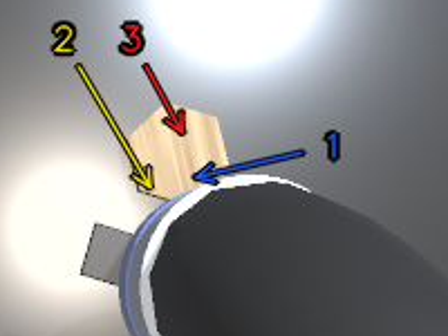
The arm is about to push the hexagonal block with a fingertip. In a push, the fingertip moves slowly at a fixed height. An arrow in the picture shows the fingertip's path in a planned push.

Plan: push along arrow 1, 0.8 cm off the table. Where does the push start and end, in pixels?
From (302, 152) to (196, 177)

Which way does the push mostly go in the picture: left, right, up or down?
left

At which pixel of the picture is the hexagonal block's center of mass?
(176, 154)

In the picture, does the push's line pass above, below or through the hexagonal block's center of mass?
Below it

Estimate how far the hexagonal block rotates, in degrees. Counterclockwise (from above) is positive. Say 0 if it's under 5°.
-34
